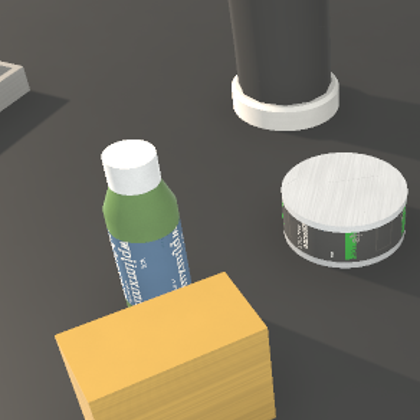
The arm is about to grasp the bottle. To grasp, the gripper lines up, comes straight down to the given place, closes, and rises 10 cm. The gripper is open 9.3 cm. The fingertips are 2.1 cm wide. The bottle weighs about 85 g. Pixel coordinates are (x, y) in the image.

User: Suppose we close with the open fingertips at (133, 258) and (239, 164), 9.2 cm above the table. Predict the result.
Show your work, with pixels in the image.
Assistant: Way in: clear.
Between the pads: nothing. They close 1.4 cm to the side of it.
Answer: The fingers miss it, and close on air.
